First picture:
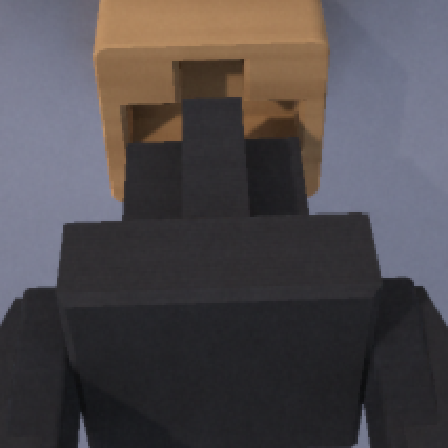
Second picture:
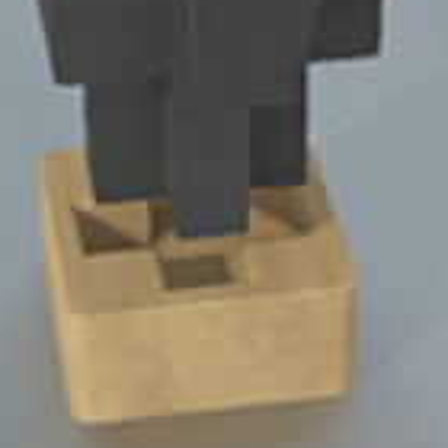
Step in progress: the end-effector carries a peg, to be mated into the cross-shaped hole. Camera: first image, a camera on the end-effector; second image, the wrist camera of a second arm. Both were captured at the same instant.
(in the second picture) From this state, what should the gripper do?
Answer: It's lined up and straight, so push it straight in.

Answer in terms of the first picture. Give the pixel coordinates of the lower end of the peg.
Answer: (213, 159)

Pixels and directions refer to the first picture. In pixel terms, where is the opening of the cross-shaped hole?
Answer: (213, 128)

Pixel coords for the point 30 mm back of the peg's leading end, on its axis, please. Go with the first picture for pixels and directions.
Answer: (220, 348)

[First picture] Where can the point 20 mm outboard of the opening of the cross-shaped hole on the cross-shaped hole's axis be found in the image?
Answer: (216, 238)

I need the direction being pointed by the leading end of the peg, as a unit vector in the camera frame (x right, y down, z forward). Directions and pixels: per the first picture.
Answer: [-0.02, -0.64, 0.77]

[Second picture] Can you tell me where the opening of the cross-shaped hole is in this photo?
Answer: (192, 216)

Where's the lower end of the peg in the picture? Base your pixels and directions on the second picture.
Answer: (196, 175)

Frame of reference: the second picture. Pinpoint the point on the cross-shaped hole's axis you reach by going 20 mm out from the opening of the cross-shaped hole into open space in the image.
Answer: (190, 67)

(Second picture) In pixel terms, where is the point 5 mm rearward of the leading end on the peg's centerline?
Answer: (195, 138)

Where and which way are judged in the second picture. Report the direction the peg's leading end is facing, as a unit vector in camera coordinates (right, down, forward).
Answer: [-0.02, 0.80, 0.59]

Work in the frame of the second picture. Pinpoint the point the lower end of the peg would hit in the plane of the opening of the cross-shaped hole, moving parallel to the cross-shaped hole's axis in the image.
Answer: (196, 216)

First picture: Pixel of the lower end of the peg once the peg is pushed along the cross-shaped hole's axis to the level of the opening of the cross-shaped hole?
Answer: (212, 130)

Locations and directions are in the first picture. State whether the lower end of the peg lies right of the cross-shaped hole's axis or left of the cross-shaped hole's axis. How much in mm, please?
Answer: left, 0.1 mm

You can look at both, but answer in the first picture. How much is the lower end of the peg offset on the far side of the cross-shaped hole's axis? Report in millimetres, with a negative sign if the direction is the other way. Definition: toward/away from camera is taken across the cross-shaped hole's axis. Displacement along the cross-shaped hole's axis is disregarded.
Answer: 0.4
